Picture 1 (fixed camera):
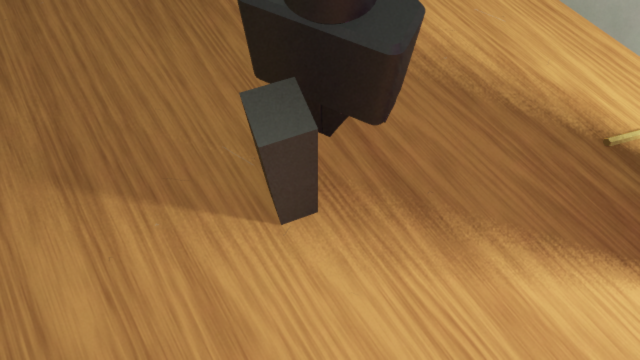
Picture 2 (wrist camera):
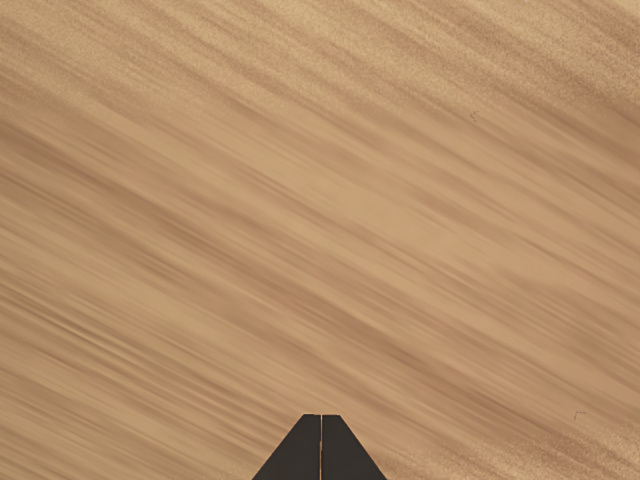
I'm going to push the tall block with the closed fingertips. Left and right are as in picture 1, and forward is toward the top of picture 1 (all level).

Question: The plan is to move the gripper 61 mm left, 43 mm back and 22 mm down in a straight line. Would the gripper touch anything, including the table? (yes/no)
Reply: yes
